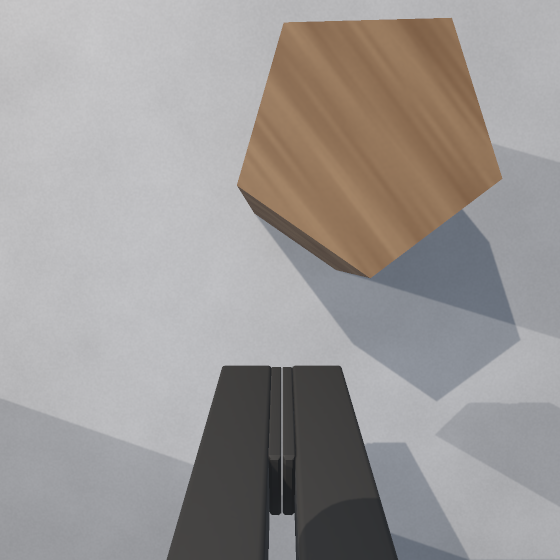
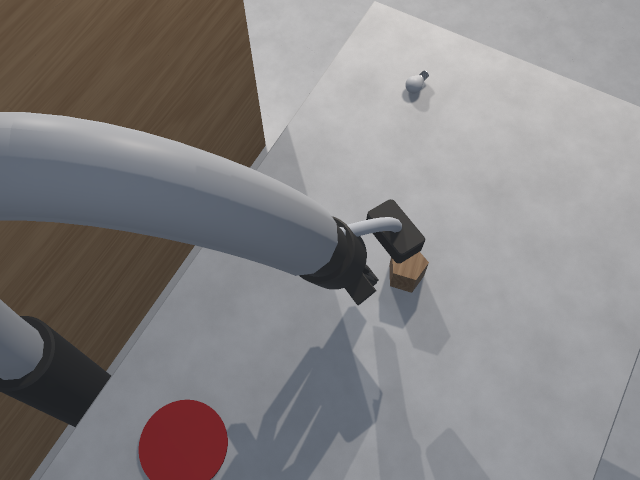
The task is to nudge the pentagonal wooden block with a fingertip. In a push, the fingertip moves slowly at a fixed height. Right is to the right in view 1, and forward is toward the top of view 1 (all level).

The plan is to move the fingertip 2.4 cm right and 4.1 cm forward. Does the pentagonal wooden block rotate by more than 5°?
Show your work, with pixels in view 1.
The push goes from (281, 392) to (407, 184).
In view 1, it goes mostly up.
The center of mass is at (347, 167). Projected to the push's height, it's at (358, 152).
The push's line passes right of the center of mass.
Pushing up, right of the center of mass, turns it counterclockwise.
Answer: Yes

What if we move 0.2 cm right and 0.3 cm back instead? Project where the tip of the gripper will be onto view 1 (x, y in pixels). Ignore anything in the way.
(289, 404)
